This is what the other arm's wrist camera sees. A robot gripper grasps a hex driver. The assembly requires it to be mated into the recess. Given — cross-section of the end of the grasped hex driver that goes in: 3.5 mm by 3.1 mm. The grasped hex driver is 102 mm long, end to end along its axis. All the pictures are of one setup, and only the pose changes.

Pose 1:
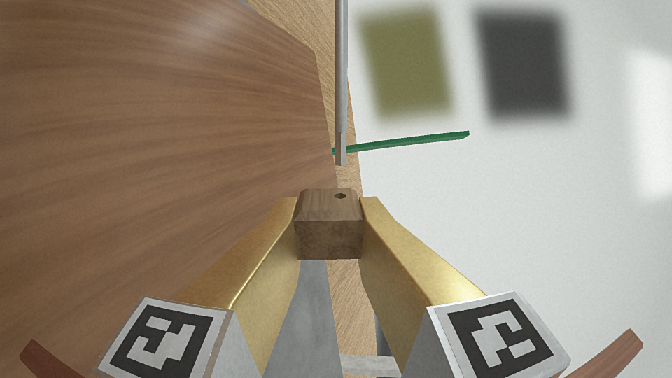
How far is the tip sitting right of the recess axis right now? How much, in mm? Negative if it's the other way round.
0.0
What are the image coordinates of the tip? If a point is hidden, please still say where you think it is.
(340, 164)
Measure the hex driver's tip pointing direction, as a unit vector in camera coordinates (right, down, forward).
[0.00, 0.91, 0.41]

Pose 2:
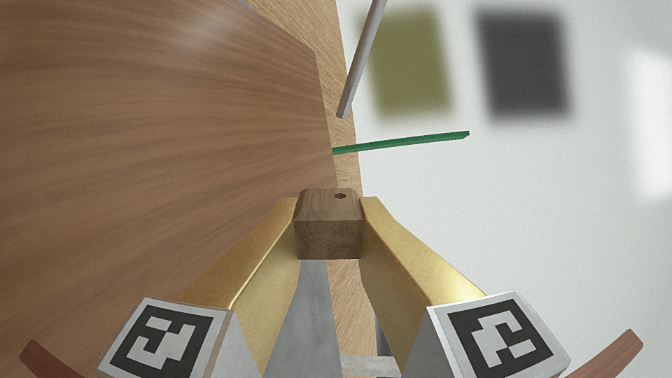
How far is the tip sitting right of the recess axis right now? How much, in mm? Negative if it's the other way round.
+0.1
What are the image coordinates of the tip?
(341, 117)
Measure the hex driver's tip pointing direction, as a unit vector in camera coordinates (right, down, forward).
[-0.28, 0.76, 0.59]
